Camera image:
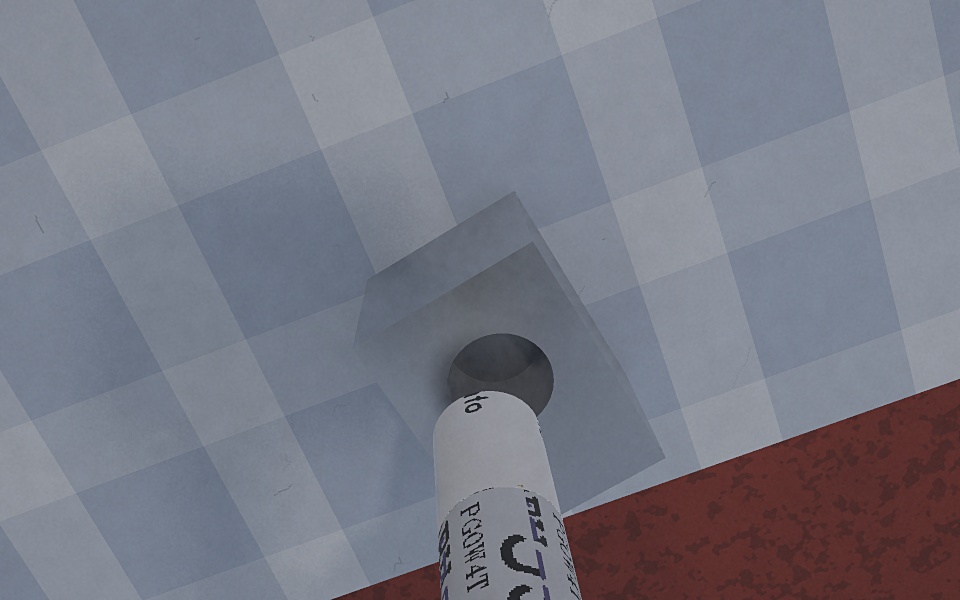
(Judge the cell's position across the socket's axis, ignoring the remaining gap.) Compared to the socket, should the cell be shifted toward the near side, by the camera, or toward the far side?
Toward the near side, 4.7 mm.
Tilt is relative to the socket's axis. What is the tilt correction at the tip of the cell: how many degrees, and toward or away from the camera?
6° away from the camera
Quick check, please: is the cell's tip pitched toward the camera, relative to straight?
Yes
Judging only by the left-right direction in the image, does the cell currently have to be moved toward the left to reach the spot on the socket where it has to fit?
No
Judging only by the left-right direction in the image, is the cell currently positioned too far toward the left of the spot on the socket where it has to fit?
Yes
